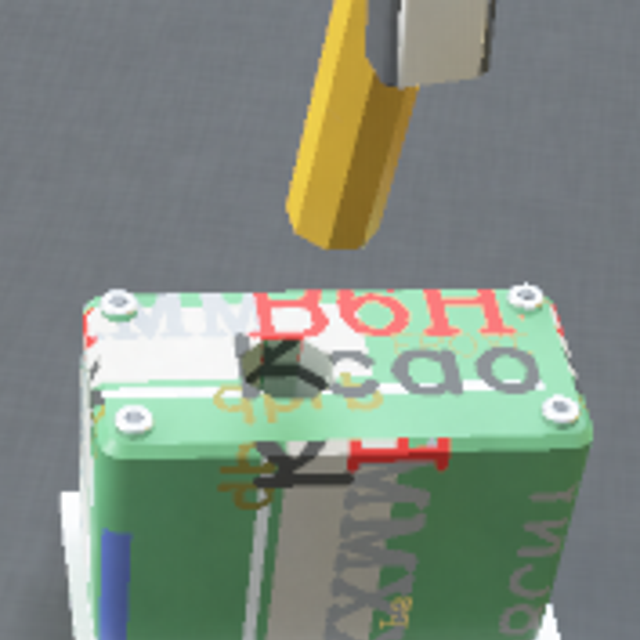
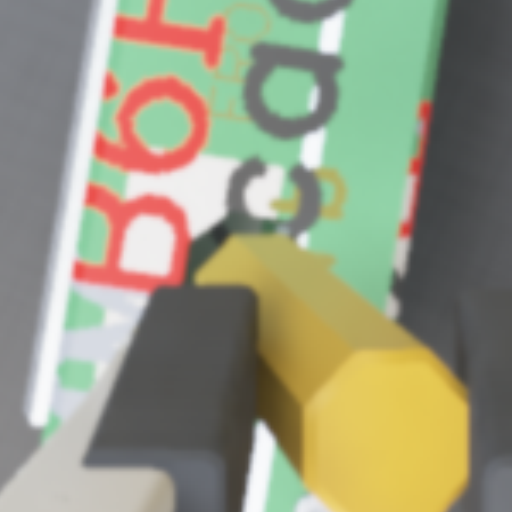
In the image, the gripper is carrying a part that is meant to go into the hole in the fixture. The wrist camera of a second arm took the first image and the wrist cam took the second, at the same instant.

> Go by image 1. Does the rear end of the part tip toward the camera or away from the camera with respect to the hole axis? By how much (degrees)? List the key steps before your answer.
If it were straight, the part would be seen about 54° from end-on
It's seen about 49° from end-on
Its rear end leans 54 - 49 = 5° toward the camera, so its tip points away from the camera
Answer: 5° toward
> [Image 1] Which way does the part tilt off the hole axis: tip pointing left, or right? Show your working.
Tip at (331, 221)
20 mm back along its center line: (360, 111)
If it were straight, that would be at (346, 100)
The difference has a component of 14.5 px right
At about 7.26 px/mm, that's 14.5 / 7.26 = 2.0 mm
Its rear end leans asin(2.0 / 20) = 6° that way, so its tip points left
Answer: Left
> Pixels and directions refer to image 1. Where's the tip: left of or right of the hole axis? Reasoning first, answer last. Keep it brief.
Tip at (331, 221), hole at (288, 367)
Gap along the axis ≈ 26.7 mm
Pushed straight in, it lands at (313, 366)
Its miss has a component of 24.2 px right
Scale that way ≈ 6.45 px/mm
Offset = 24.2 / 6.45 = 3.8 mm
Answer: Right
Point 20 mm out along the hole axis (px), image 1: (300, 260)
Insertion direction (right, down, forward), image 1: [-0.08, 0.60, 0.80]
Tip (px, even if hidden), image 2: (257, 298)
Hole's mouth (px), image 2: (244, 277)
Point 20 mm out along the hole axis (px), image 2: (250, 320)
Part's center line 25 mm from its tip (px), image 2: (303, 348)
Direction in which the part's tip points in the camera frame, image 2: [-0.22, 0.09, 0.97]
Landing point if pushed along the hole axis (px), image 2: (249, 243)
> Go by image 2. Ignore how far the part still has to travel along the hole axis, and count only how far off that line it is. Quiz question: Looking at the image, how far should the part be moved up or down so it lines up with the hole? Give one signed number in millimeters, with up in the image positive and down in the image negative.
-3.9 mm
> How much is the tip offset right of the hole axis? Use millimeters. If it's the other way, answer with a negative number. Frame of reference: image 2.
0.5
